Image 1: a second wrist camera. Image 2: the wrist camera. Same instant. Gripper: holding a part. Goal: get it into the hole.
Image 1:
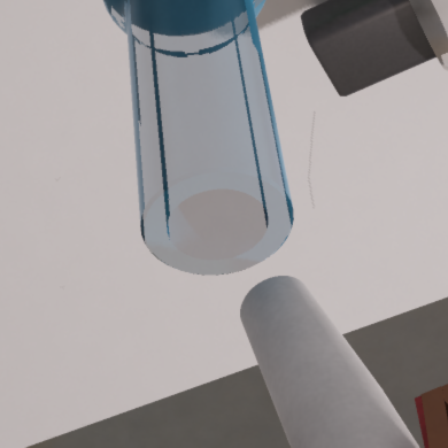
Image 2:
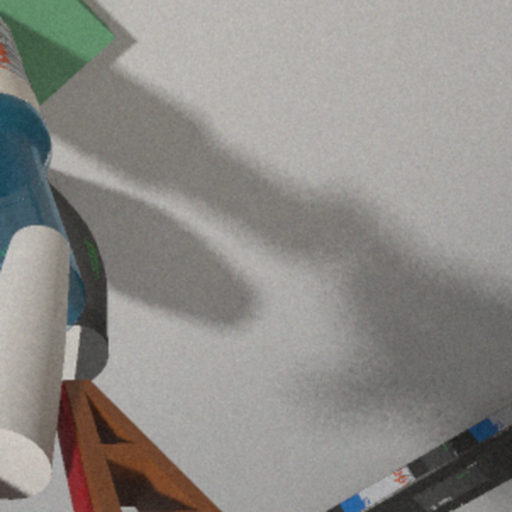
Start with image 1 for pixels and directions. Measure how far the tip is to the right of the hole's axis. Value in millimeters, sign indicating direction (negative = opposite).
5.4

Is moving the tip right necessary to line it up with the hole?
no

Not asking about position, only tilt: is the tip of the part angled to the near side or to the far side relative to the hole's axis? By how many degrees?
far side, 11.1°

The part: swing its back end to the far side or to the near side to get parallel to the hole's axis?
far side

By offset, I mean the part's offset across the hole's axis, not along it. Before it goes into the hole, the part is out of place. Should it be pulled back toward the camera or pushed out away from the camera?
Pulled back

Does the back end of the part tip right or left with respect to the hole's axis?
right

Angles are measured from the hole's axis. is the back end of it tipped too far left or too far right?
right

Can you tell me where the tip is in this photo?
(275,306)

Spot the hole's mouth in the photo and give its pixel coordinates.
(217,225)

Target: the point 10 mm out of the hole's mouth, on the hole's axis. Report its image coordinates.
(226,290)

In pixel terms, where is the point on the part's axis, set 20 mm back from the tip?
(335,414)

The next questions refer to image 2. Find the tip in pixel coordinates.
(39,249)

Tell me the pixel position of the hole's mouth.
(29,302)

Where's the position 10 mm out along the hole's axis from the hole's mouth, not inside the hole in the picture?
(40,343)

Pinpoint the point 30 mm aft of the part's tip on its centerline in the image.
(12,394)

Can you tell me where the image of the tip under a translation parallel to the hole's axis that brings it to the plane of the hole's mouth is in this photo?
(35,235)

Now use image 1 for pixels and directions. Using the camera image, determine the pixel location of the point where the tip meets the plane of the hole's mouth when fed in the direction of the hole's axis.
(271,283)

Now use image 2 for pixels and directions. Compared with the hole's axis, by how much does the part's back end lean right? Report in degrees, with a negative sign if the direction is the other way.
-16.6

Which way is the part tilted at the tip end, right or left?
Right
